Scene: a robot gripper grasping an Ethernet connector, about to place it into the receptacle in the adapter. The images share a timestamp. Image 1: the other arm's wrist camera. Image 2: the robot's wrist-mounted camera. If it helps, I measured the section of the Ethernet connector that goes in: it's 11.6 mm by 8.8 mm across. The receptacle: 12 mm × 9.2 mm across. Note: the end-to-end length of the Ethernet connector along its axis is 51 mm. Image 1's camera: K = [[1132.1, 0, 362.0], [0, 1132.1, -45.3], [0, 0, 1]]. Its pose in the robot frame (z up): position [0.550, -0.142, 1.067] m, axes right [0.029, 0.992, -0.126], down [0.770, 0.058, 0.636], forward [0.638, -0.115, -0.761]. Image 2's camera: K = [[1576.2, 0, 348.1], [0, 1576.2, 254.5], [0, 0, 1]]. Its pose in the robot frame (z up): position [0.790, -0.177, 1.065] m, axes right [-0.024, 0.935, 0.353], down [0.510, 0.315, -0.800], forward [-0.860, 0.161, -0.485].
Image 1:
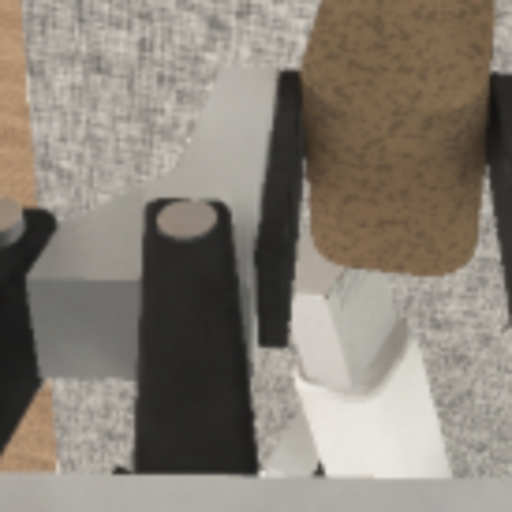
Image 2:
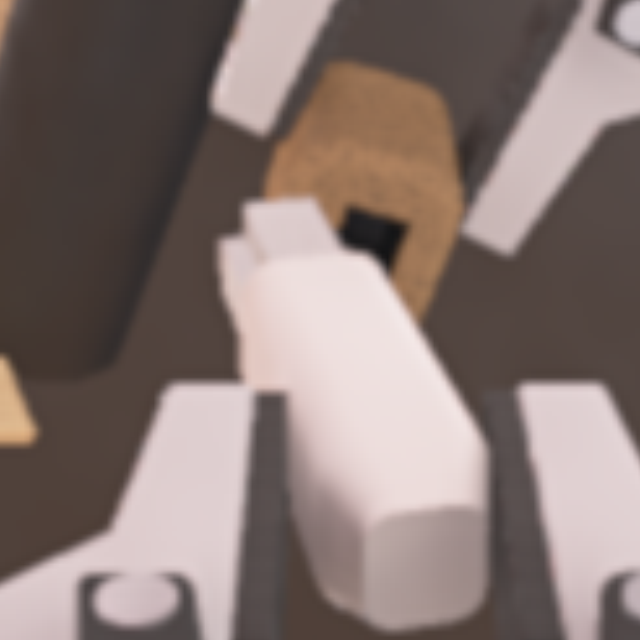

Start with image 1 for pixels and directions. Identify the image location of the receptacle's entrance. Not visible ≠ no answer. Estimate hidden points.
[407, 200]
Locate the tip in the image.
[326, 257]
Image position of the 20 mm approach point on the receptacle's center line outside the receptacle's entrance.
[406, 312]
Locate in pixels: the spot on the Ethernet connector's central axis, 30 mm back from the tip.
[378, 432]
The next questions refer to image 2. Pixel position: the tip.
[278, 256]
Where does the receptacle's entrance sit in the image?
[361, 263]
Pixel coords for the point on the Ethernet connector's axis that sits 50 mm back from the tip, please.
[421, 558]
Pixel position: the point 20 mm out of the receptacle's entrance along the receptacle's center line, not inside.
[363, 363]
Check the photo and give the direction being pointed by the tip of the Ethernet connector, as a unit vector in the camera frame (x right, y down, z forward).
[-0.23, -0.41, 0.88]
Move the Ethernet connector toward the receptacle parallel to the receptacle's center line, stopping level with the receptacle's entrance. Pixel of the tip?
[281, 218]
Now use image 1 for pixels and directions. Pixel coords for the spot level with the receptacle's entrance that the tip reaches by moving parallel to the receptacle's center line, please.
[323, 206]
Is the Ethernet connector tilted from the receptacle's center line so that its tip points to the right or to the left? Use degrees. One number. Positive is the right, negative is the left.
-11
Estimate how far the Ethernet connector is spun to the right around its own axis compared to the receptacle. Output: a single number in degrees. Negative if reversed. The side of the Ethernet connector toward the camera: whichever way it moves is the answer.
-18
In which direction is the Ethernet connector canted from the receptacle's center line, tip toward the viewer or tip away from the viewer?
Away
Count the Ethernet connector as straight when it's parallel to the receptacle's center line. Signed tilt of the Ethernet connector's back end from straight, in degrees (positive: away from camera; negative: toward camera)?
-8°
